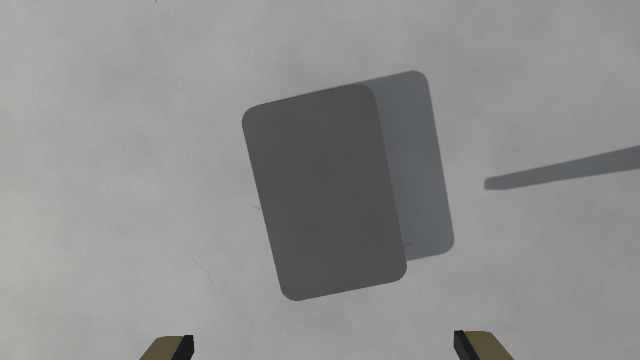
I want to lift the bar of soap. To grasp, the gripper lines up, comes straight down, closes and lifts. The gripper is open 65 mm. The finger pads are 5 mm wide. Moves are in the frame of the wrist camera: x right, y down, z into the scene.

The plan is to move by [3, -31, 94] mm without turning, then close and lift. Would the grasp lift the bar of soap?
Yes.

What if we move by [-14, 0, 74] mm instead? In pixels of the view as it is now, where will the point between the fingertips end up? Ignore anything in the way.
[288, 281]

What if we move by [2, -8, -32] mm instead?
[337, 349]
